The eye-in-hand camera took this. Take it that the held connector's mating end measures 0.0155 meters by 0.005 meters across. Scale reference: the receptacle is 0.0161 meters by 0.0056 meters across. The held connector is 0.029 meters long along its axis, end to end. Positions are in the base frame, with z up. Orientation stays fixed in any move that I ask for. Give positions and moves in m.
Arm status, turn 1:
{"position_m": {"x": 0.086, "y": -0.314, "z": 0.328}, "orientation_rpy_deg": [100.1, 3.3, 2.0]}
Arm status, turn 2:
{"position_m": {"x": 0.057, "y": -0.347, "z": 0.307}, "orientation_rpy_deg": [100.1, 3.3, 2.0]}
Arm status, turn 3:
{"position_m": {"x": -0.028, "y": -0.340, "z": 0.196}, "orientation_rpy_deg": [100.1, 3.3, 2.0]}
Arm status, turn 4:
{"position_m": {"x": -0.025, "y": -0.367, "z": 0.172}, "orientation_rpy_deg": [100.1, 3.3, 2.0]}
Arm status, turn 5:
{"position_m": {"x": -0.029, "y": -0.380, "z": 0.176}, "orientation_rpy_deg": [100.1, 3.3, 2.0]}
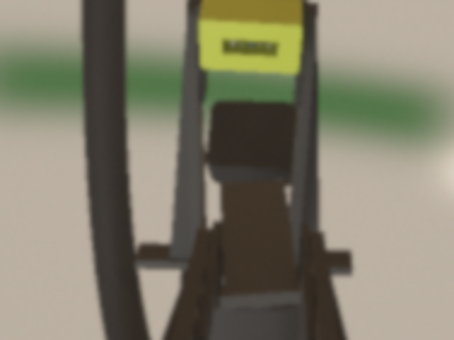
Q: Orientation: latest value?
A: [100.1, 3.3, 2.0]
